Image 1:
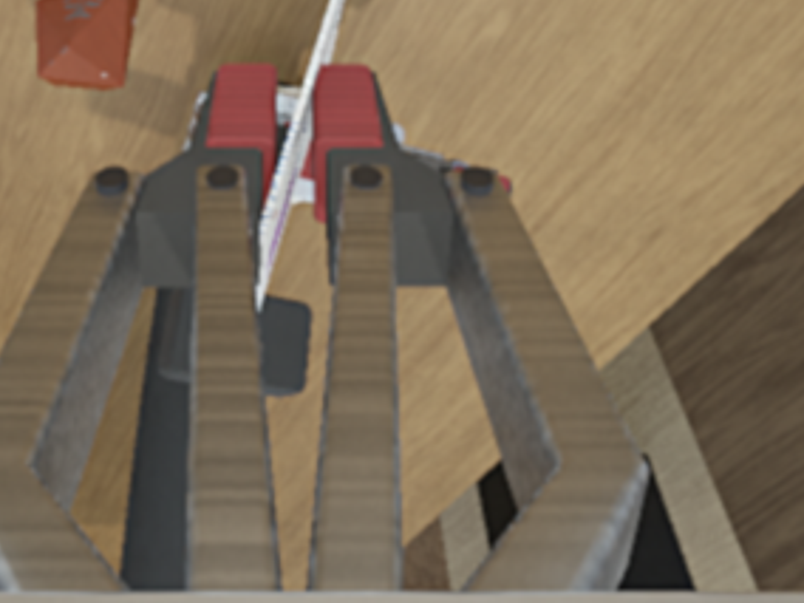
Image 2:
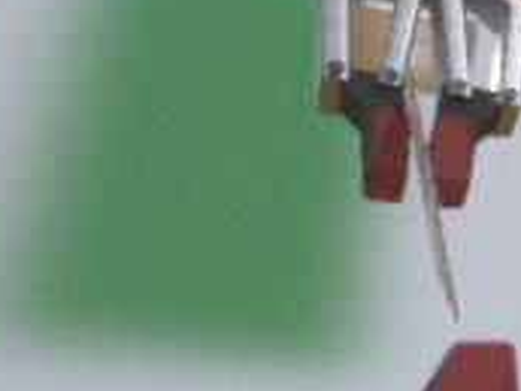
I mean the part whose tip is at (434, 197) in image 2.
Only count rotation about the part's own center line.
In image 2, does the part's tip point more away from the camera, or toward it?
Toward
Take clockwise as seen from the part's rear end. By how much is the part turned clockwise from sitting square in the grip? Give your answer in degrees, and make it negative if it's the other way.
+16.9
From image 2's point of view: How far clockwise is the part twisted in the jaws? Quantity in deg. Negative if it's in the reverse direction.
-16.9
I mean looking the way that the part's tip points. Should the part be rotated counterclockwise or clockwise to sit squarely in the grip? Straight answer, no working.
Counterclockwise
